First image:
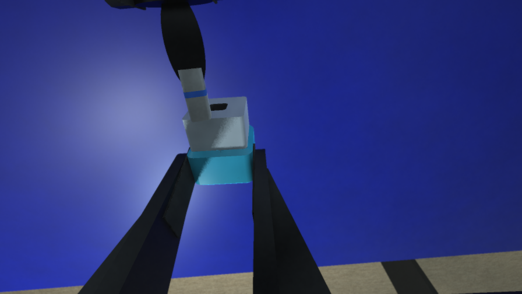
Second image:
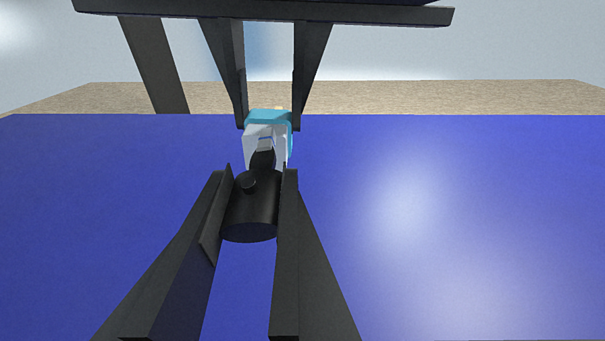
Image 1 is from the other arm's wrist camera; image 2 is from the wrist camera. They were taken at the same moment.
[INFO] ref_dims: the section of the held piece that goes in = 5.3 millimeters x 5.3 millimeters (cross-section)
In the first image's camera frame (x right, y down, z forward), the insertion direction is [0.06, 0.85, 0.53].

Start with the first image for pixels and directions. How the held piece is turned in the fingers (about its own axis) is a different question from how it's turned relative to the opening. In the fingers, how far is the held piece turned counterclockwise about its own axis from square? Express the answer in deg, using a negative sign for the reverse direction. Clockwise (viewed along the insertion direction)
8
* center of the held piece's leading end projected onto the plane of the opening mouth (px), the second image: (268, 132)
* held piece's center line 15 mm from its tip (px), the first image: (187, 56)
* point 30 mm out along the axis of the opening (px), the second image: (250, 208)
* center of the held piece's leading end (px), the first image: (201, 117)
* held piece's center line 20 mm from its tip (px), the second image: (262, 167)
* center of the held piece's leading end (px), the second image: (268, 133)
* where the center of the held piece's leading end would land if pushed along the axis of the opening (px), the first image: (202, 121)
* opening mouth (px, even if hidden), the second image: (264, 154)

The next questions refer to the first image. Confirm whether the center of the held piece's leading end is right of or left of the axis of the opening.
left

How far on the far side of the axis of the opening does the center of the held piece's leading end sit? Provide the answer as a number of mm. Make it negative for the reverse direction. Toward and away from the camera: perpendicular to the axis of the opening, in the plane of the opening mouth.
-10
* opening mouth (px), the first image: (217, 106)

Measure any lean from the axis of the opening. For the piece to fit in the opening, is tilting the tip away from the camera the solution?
Yes

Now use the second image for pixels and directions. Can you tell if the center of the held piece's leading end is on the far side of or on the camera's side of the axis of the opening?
camera's side

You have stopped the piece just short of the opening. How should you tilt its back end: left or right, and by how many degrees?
Left, 2°

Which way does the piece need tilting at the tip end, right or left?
Right
